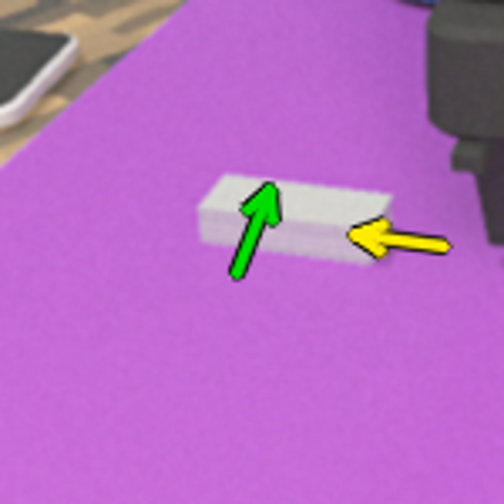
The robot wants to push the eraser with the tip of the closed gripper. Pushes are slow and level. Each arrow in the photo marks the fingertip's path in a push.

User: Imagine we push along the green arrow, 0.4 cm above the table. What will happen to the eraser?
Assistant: It slides, and turns clockwise by about 55° (seen from above).
